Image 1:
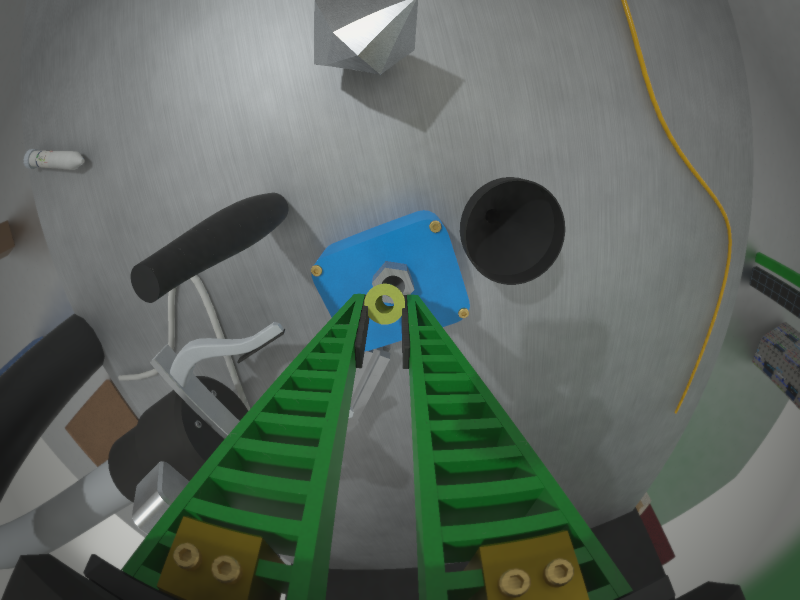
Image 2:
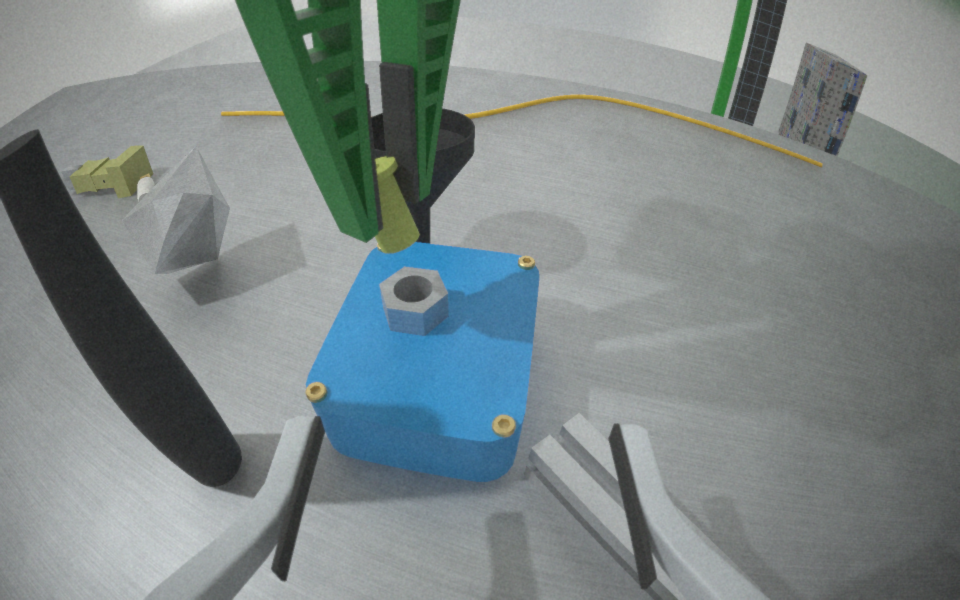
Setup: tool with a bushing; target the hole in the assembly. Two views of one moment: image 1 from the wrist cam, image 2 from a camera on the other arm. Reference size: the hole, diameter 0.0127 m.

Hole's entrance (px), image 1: (393, 286)
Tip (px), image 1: (390, 298)
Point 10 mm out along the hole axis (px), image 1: (392, 294)
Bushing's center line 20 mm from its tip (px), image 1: (385, 303)
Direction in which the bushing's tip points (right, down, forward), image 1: [0.06, -0.11, 0.99]
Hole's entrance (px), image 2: (413, 288)
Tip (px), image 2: (400, 241)
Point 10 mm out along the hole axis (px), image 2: (410, 264)
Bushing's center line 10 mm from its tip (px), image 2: (386, 212)
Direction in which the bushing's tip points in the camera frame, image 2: [0.30, 0.75, 0.59]
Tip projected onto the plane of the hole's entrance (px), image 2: (405, 288)
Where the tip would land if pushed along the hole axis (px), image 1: (390, 282)
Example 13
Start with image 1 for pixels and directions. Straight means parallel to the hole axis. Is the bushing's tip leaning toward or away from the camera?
It's leaning away from the camera.
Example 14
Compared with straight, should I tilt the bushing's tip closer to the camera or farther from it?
Closer to the camera.
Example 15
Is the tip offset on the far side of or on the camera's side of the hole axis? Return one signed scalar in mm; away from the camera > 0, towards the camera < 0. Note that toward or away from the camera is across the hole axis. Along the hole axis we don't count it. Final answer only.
-2.2
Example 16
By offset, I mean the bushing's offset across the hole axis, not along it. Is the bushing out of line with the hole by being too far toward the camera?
Yes
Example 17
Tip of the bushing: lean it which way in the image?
Left
